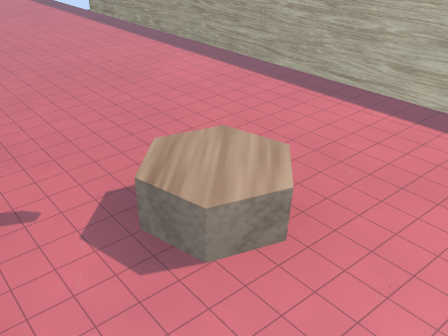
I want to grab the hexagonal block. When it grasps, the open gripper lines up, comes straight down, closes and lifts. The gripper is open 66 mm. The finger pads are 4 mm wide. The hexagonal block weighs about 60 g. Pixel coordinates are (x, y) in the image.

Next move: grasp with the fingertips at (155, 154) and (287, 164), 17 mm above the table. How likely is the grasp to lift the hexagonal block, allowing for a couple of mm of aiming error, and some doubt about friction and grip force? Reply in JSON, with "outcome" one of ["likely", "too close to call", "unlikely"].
{"outcome": "too close to call"}
